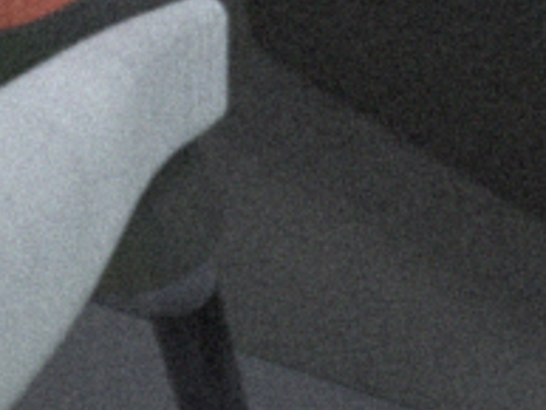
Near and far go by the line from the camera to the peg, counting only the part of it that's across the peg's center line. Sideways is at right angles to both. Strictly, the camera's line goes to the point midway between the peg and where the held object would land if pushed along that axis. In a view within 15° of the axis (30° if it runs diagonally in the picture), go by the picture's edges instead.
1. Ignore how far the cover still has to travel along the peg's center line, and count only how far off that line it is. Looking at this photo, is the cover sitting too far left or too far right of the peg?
It's sitting too far left.
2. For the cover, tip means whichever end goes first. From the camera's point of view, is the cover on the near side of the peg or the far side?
The near side.
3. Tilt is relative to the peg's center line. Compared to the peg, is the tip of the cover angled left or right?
Right.
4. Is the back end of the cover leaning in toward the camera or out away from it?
away
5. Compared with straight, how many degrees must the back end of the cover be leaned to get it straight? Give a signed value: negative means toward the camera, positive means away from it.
-3°
